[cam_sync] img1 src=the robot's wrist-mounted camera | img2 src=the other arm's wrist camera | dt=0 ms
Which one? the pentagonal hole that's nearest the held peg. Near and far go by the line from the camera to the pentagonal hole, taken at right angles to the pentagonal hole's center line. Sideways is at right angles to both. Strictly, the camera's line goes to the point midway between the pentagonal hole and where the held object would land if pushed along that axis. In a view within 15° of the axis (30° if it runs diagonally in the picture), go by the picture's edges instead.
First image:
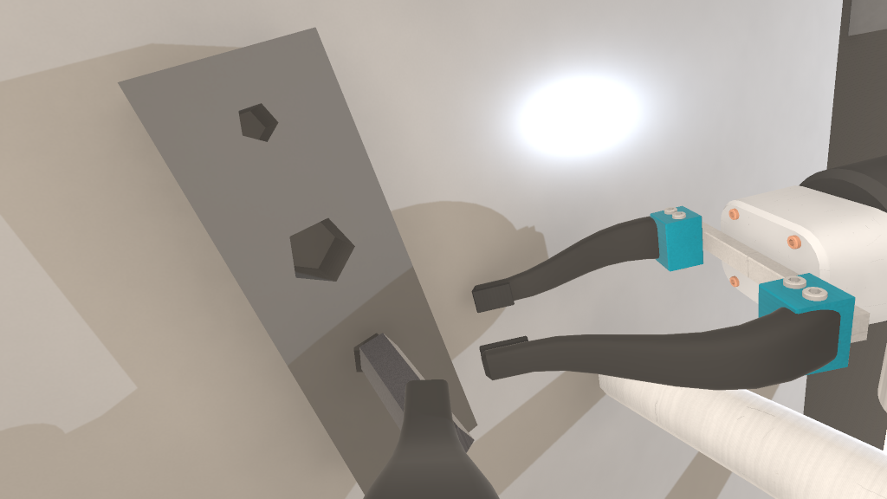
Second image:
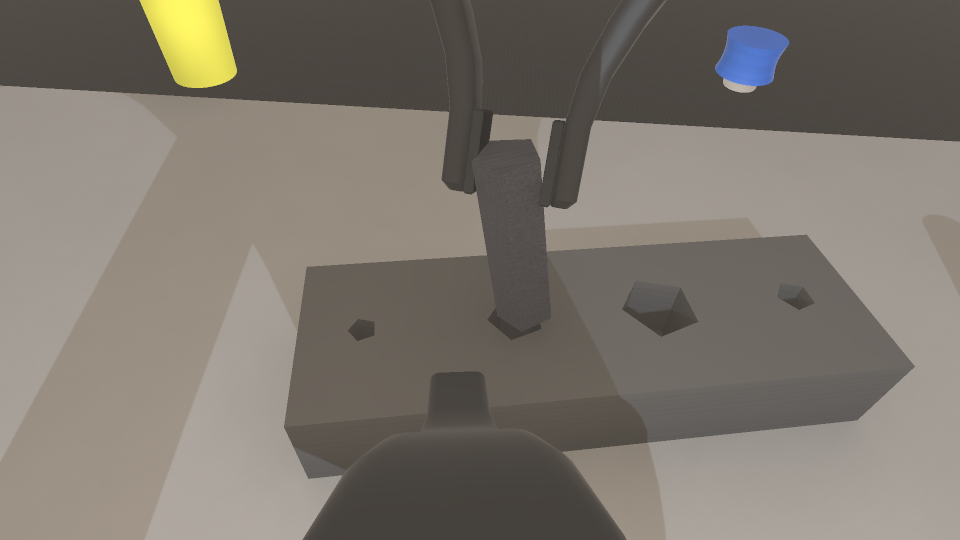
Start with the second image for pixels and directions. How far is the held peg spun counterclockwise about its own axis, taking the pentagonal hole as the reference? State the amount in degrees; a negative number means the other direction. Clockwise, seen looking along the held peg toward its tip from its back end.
1
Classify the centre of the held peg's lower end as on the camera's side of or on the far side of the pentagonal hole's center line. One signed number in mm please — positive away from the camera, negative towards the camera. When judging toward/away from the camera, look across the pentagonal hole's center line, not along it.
-0.5
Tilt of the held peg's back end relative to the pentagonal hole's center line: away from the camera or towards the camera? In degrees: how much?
away, 2°
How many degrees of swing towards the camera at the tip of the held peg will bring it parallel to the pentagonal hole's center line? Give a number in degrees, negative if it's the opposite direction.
-2
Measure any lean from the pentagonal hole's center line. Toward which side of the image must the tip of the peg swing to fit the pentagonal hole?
Left
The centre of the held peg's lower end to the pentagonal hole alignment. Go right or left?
left
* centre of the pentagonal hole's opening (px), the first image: (372, 354)
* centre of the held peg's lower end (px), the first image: (377, 352)
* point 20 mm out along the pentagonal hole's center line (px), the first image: (396, 377)
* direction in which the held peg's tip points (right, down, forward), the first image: [-0.51, -0.34, 0.79]
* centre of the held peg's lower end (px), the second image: (524, 310)
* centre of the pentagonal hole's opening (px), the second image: (515, 317)
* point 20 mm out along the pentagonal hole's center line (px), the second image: (521, 268)
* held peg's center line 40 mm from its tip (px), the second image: (511, 192)
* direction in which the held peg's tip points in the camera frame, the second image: [0.13, 0.73, 0.67]
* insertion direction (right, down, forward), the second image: [-0.03, 0.70, 0.71]
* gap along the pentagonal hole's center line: 4.3 mm
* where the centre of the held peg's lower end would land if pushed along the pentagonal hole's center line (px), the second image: (523, 320)
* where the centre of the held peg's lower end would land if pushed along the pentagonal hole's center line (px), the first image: (372, 348)
